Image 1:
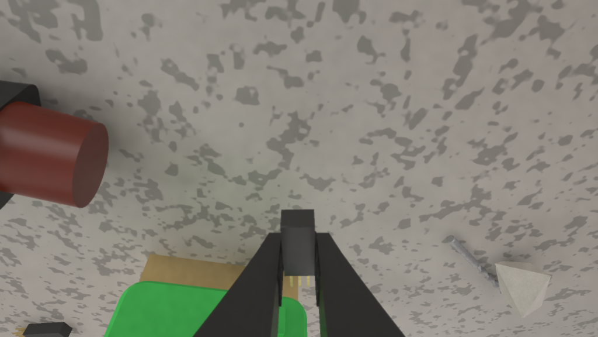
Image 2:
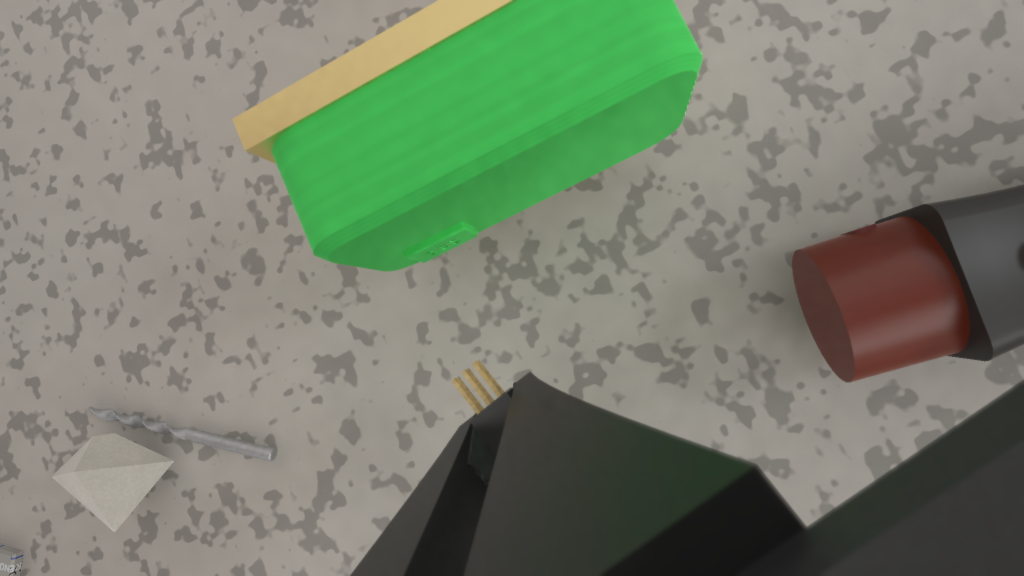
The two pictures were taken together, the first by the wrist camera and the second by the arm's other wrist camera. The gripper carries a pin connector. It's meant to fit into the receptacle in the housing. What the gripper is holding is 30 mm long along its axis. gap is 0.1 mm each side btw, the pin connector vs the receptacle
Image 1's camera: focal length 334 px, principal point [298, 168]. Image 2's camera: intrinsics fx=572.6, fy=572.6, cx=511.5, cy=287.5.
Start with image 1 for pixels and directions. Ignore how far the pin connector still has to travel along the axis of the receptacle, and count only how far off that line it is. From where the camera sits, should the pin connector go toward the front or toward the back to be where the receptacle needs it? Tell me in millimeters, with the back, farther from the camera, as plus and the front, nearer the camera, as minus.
-4.0 mm
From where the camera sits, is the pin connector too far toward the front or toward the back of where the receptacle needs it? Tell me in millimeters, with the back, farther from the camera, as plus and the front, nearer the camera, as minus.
+4.0 mm
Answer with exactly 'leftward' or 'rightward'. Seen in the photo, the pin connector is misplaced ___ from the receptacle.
rightward
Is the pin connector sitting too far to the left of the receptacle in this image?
No
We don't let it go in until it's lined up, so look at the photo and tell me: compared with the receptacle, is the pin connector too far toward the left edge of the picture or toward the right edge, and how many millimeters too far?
Toward the right edge, 5.2 mm
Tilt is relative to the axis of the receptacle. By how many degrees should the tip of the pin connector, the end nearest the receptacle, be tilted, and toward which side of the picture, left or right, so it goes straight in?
14° to the left
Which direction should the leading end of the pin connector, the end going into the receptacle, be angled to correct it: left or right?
left
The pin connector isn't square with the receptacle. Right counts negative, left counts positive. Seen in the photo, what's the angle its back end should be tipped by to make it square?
-14°
